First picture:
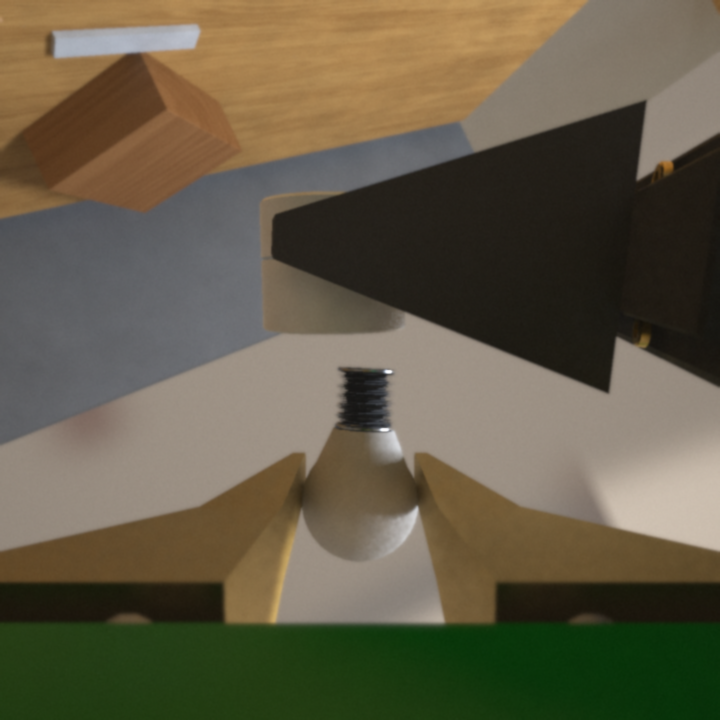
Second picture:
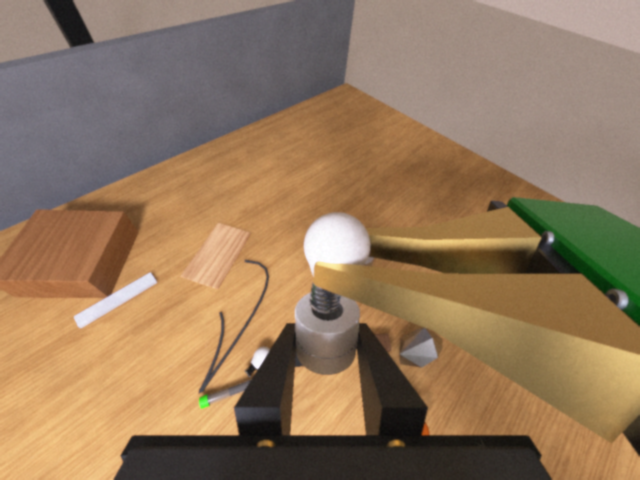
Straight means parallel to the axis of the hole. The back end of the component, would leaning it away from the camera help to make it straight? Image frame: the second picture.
No

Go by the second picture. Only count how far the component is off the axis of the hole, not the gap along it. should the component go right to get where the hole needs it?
yes

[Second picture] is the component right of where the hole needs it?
no

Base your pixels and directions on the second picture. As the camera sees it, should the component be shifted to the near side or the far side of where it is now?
the far side

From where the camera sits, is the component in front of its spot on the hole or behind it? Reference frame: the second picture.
in front

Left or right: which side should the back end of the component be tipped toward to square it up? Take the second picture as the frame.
Left

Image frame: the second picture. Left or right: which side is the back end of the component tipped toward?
Right

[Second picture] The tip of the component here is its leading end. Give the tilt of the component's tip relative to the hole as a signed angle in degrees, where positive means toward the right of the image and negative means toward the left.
-9°
